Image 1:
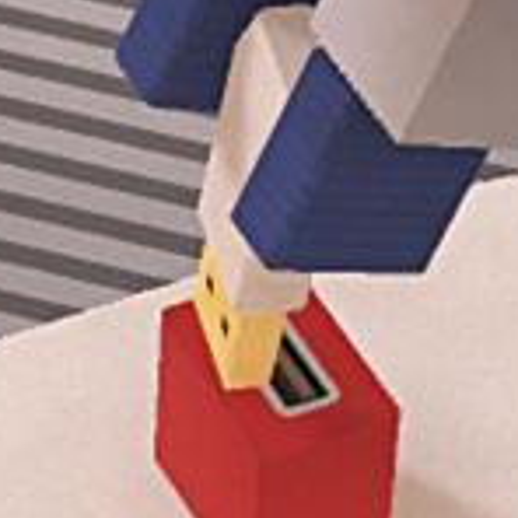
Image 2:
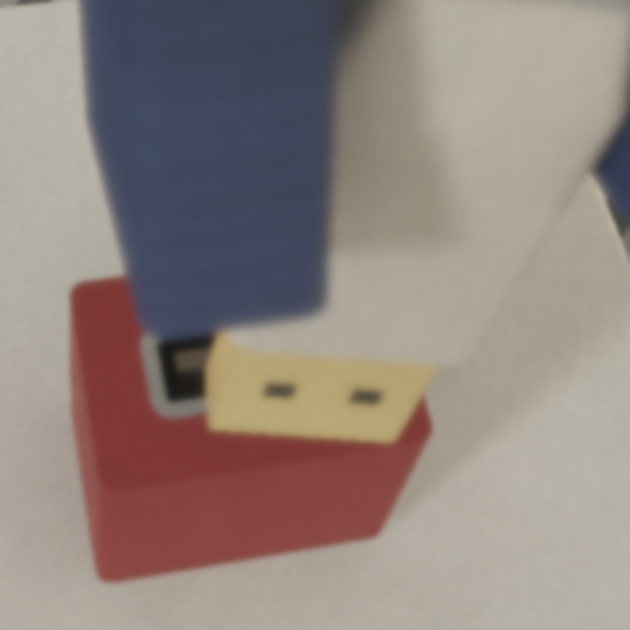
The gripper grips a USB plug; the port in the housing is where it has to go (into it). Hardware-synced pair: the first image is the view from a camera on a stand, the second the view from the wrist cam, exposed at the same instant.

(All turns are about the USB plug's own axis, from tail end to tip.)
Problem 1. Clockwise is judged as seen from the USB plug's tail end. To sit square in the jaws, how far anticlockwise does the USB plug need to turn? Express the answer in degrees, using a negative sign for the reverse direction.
10.6
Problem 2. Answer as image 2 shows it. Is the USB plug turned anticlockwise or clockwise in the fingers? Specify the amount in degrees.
10.6° clockwise
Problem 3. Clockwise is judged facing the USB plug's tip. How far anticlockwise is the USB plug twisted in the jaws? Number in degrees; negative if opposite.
10.6
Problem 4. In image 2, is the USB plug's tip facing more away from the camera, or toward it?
away
